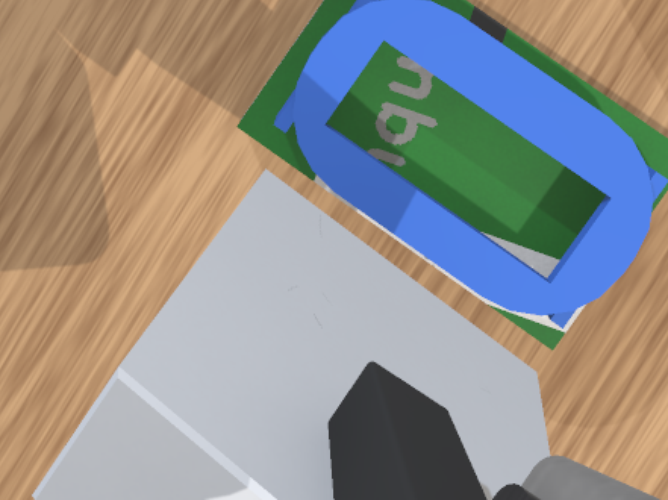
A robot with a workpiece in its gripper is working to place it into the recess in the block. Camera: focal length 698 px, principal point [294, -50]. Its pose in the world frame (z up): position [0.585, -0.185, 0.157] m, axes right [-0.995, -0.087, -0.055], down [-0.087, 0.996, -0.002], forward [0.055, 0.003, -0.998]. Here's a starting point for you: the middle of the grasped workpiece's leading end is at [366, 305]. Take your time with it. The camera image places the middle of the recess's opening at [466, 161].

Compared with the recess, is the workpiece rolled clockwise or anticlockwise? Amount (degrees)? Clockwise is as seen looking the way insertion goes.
1° anticlockwise
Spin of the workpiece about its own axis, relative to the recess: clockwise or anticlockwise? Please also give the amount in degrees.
1° anticlockwise
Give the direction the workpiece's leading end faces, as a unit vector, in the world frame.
[-0.17, -0.08, -0.98]
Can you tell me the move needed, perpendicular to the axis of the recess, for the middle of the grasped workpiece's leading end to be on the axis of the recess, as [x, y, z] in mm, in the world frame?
[-19.7, -17.0, 0.0]
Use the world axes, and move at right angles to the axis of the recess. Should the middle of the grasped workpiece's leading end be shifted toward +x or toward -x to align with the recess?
-x
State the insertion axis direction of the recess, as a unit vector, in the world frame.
[0.00, 0.00, -1.00]
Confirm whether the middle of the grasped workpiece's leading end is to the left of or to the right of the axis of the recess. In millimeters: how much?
24.8 mm left
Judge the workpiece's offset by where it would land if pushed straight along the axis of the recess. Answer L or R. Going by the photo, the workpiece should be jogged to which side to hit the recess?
R
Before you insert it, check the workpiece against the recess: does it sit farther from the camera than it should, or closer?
Farther
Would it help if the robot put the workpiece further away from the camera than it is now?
No
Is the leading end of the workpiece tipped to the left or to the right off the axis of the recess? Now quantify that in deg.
11° right
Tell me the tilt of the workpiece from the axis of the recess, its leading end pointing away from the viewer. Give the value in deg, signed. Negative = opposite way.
0
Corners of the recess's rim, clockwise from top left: [383, 40], [611, 198], [550, 283], [324, 124]
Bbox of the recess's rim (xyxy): [324, 40, 611, 283]
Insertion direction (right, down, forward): [0.05, 0.00, 1.00]
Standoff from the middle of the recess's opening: 27.7 mm
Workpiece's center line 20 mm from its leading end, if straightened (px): [373, 383]
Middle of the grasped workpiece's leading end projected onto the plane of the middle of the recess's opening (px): [359, 235]
